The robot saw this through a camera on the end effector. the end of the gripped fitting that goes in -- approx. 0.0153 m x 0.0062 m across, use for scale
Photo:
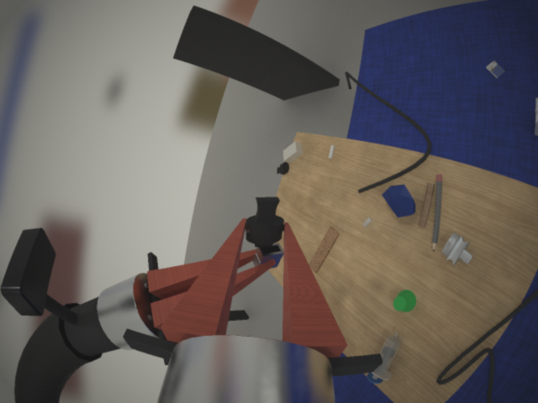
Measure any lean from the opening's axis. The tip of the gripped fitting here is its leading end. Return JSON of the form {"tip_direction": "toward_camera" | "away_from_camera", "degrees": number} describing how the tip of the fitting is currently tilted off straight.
{"tip_direction": "toward_camera", "degrees": 7}
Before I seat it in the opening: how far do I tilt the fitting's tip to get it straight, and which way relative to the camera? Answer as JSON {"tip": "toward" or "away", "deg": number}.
{"tip": "away", "deg": 7}
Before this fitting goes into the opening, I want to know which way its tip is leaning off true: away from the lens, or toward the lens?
Toward the lens
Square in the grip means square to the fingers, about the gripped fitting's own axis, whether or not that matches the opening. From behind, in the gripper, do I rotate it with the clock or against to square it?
with
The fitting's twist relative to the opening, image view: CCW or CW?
CW
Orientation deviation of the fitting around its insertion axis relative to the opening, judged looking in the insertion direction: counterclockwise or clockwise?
clockwise
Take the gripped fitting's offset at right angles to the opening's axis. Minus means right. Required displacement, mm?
-8.1 mm
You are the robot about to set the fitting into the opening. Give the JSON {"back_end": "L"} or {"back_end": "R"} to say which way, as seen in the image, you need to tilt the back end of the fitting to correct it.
{"back_end": "R"}
